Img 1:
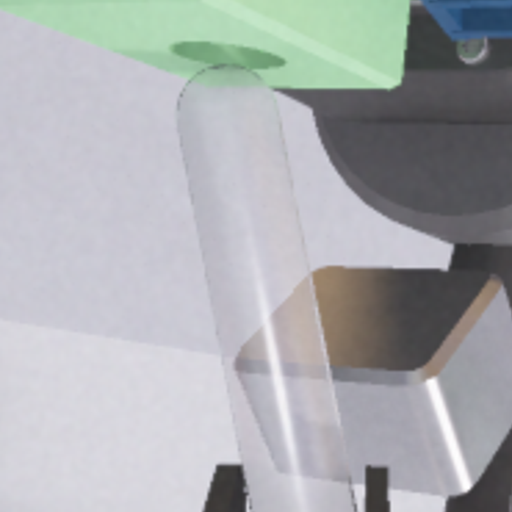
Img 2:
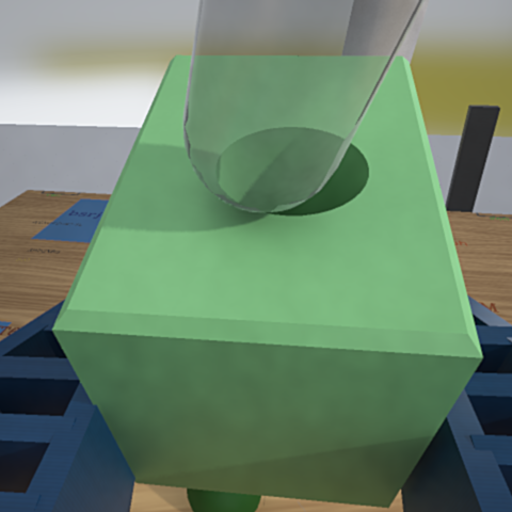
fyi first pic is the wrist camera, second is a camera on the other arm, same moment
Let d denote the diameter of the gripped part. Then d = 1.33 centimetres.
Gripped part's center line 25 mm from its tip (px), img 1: [254, 256]
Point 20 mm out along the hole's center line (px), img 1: [208, 213]
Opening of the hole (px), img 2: [291, 167]
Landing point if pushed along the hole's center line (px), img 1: [218, 62]

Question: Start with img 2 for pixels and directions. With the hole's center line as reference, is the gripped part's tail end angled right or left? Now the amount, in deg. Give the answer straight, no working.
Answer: Right, 15.0°

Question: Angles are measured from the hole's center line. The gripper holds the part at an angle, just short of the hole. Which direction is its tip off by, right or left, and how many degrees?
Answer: Left, 15.0 degrees
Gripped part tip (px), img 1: [217, 66]
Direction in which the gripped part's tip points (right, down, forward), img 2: [-0.21, 0.47, 0.85]

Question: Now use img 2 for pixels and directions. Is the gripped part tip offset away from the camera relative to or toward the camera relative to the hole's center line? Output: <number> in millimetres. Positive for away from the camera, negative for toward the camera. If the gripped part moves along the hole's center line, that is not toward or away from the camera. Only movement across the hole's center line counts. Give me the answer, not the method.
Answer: -3.8

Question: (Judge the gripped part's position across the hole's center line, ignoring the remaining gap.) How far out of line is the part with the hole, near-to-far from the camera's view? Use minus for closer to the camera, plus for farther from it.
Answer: -3.8 mm
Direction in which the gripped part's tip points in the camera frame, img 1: [-0.20, -0.98, 0.07]
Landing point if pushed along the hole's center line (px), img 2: [246, 190]

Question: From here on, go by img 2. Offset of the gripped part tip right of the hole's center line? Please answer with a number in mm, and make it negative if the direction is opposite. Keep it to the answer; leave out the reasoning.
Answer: -4.2

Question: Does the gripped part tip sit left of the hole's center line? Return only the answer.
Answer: Yes
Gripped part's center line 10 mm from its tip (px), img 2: [277, 91]
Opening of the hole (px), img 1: [227, 55]
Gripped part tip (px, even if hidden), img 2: [246, 186]

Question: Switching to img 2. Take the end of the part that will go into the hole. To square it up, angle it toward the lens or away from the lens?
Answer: Toward the lens

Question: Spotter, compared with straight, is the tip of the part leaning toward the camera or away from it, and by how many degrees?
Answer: Away from the camera, 9.2°
